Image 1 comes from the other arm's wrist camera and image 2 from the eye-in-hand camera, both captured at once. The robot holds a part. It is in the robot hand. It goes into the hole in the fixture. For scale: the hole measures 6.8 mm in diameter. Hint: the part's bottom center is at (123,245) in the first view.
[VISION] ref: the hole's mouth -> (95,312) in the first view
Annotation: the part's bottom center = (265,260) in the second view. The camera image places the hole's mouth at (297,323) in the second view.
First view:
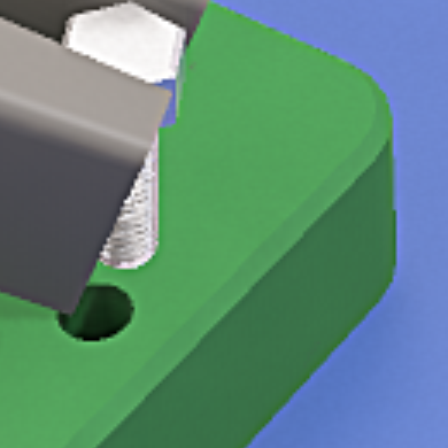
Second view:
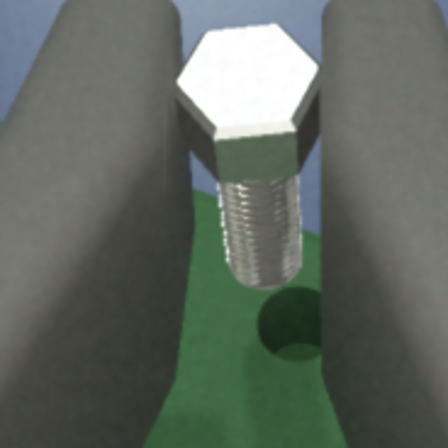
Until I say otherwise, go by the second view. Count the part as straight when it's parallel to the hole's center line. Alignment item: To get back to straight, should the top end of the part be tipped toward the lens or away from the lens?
The top end should be tipped 6° toward the lens.

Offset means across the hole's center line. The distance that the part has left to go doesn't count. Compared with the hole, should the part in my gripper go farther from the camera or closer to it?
It should go closer to the camera.

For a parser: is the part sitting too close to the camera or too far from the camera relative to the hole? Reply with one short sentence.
It is too far from the camera.
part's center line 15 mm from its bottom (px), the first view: (122,120)
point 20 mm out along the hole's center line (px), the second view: (291,212)
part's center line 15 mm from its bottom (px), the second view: (254,150)
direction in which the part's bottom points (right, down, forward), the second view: [0.01, 0.59, 0.81]
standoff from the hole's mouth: 6 mm
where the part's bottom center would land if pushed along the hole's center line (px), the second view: (268,294)
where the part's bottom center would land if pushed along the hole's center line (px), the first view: (132,295)

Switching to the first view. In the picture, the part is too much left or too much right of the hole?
Too much right

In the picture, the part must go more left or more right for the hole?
More left

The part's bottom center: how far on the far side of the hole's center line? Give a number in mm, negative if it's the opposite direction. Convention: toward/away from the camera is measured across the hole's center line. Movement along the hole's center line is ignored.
+1

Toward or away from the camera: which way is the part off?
Away from the camera

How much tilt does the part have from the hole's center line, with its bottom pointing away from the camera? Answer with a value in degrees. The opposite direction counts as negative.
+2

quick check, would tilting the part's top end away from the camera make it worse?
no
